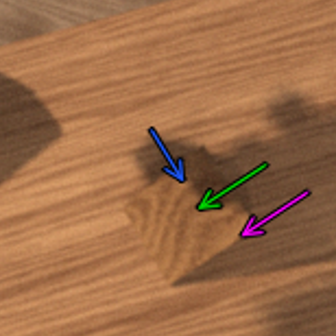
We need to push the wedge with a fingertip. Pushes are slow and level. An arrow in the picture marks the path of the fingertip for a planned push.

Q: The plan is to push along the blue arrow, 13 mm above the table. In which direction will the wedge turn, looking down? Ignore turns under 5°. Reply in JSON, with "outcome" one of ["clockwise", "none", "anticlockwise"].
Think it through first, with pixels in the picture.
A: The push goes from [151, 130] to [181, 179].
In the picture, it goes mostly down.
The center of mass is at [199, 209].
The push's line passes through the center of mass.
Pushing down, through the center of mass, slides it with almost no turn.
Answer: {"outcome": "none"}
